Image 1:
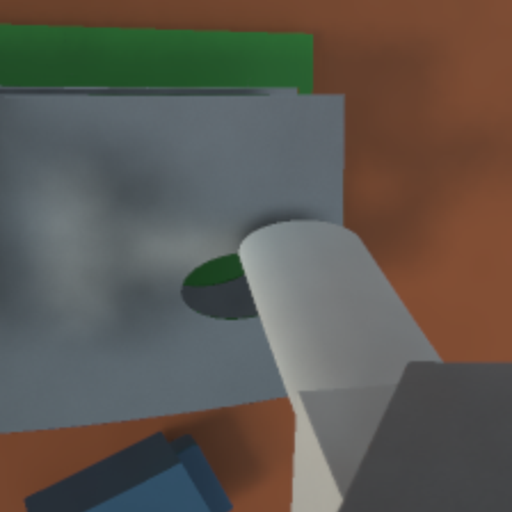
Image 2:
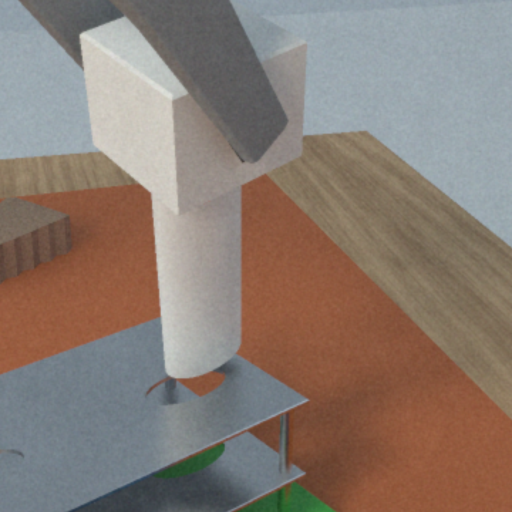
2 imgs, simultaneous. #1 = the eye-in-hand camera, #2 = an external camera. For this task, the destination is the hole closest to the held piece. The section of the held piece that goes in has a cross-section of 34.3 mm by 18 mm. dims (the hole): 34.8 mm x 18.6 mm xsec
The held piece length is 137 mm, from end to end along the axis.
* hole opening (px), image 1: [243, 285]
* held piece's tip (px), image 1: [302, 250]
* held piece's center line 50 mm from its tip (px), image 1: [353, 351]
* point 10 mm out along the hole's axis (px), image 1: [256, 296]
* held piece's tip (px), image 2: [203, 353]
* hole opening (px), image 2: [185, 385]
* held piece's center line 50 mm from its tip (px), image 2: [199, 257]
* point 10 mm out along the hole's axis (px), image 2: [185, 362]
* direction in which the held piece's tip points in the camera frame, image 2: [0.06, 0.75, 0.66]
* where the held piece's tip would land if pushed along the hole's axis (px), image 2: [203, 362]
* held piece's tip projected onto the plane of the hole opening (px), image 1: [296, 247]
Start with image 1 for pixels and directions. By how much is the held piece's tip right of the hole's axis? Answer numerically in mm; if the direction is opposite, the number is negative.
15.8
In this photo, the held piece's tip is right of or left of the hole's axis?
right
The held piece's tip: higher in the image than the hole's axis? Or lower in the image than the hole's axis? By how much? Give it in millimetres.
higher, 8.8 mm
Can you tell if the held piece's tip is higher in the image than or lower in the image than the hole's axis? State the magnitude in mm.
higher, 8.8 mm
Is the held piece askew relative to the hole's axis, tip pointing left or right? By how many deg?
right, 11°
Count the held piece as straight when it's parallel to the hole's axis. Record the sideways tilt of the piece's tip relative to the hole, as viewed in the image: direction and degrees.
Right, 11°
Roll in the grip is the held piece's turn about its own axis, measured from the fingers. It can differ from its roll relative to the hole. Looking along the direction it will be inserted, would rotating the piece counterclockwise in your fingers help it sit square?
Yes
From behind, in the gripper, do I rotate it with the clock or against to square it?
against
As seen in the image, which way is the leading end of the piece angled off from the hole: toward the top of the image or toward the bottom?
top
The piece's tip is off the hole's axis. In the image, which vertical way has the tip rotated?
Up
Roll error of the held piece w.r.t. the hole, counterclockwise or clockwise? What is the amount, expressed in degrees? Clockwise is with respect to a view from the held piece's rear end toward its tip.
clockwise, 1°
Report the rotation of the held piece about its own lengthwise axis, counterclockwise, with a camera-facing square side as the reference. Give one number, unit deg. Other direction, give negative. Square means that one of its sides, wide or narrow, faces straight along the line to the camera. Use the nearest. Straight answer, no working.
-27
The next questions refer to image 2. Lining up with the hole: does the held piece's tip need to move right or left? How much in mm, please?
left, 6.9 mm
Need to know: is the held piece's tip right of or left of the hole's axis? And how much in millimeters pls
right, 6.9 mm
